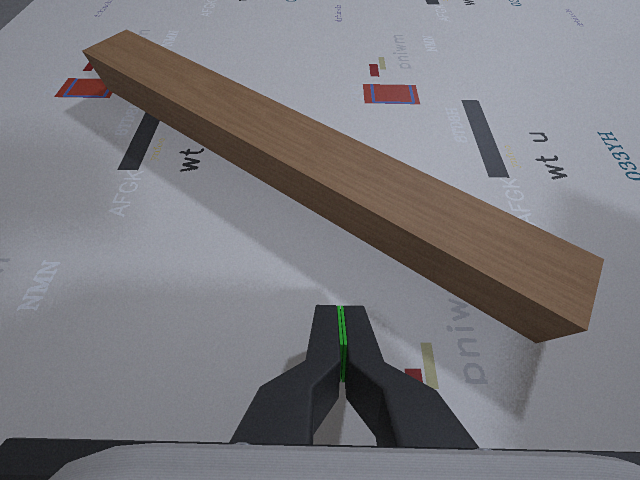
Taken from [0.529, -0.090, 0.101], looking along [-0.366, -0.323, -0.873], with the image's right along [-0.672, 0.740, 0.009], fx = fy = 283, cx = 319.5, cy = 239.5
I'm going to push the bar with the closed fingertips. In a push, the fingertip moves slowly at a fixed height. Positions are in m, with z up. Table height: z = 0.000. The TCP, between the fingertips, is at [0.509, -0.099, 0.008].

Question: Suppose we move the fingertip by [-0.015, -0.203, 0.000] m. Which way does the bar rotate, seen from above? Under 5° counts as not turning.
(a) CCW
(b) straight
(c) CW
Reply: b
